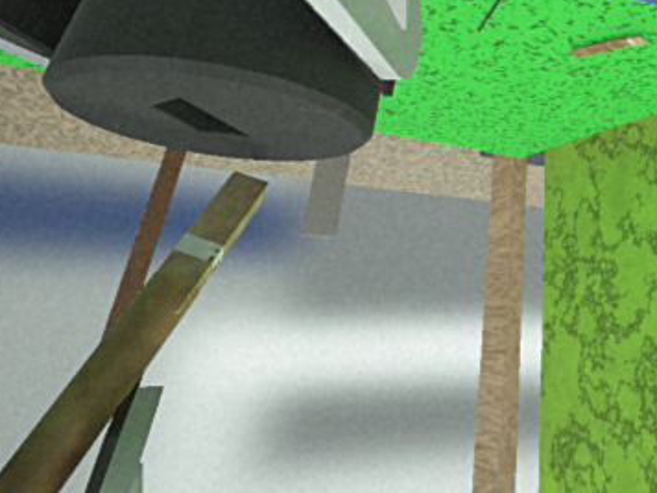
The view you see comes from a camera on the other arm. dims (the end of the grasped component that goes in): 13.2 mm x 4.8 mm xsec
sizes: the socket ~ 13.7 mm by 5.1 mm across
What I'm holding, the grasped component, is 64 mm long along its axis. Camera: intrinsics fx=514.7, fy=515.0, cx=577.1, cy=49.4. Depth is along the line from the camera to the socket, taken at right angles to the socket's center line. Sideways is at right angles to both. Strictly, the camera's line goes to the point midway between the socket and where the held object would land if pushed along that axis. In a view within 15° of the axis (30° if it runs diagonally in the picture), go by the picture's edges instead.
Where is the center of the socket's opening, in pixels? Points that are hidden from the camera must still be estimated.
(198, 119)
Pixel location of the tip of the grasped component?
(249, 185)
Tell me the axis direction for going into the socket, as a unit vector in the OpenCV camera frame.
[0.00, -0.89, 0.47]
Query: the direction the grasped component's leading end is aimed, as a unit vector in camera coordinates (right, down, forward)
[0.27, -0.74, 0.62]
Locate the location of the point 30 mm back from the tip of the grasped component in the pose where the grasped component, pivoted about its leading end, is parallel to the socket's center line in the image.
(175, 442)
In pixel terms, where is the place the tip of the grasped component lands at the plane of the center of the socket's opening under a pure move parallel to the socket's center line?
(258, 157)
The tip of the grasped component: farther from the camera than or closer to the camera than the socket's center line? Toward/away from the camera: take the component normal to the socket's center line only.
Farther
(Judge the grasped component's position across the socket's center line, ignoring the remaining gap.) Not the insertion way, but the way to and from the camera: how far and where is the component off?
14.0 mm too far from the camera
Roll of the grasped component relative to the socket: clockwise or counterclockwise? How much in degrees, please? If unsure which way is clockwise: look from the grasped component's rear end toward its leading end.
Clockwise, 32°
